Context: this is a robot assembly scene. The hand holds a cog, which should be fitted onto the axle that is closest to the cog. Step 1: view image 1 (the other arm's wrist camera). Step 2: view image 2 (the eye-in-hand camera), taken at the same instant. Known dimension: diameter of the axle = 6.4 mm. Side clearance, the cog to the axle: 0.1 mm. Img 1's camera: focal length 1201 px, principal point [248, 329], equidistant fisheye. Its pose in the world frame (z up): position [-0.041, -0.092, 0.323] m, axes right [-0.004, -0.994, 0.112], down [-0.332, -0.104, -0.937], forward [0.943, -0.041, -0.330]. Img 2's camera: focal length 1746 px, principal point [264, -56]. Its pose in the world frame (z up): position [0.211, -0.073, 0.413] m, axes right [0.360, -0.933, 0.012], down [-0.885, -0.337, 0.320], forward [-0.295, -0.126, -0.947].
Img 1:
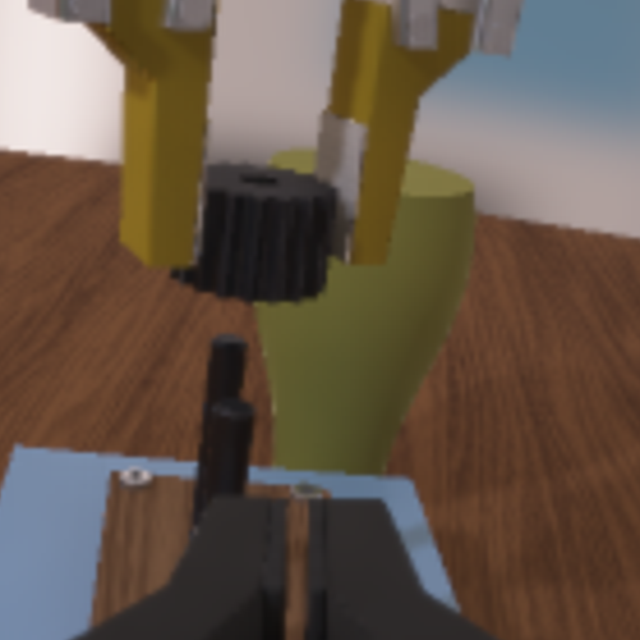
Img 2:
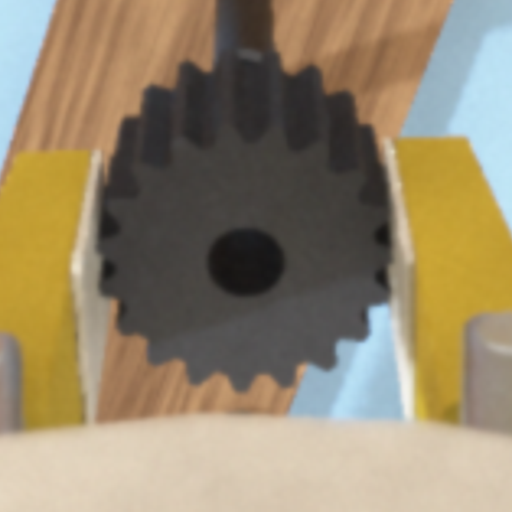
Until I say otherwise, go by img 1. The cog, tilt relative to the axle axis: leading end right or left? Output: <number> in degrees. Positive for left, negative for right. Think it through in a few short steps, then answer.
Leading end at [247, 279]
10 mm back along its center line: [254, 219]
If it were straight, that would be at [254, 219]
The difference has a component of 0.0 px left
At about 6.33 px/mm, that's 0.0 / 6.33 = 0.0 mm
Its back end leans asin(0.0 / 10) = 0° that way
Answer: 0
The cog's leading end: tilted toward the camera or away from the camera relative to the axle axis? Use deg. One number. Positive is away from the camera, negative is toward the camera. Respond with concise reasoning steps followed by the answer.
If it were straight, the cog would be seen about 73° from end-on
It's seen about 73° from end-on
Its back end leans 73 - 73 = 0°
Answer: 0
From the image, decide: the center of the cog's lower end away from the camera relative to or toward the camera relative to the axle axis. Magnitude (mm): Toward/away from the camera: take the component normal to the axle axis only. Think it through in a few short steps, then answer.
Img 1: leading end at [247, 279], axle at [229, 338]
Img 2: leading end at [245, 175], axle at [244, 81]
Let g be the gap along the axis, d the offset away from img 1's camera, and s the offset to the right in img 1
s ≈ 1.7 mm
In img 1 it looks 9.9 mm out along the axis: 0.94 g + 0.34 d = 9.9
In img 2 it looks 8.6 mm out along the axis: 0.39 g - 0.85 d + 0.36 s = 8.6
Solving: g = 11.9 mm, d = -3.9 mm
Answer: 3.9 mm toward
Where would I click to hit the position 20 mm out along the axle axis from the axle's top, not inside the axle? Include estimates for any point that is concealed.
[243, 223]
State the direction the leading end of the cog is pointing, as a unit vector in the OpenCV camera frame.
[-0.11, 0.94, 0.33]
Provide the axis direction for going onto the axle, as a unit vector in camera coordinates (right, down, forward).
[-0.11, 0.94, 0.33]
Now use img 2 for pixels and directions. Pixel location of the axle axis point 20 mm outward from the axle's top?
[244, 172]
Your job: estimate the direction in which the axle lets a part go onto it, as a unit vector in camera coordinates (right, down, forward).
[-0.01, -0.32, 0.95]
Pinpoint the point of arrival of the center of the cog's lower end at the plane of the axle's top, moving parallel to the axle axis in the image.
[245, 121]
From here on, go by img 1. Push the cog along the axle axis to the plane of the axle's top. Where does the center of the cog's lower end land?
[239, 347]
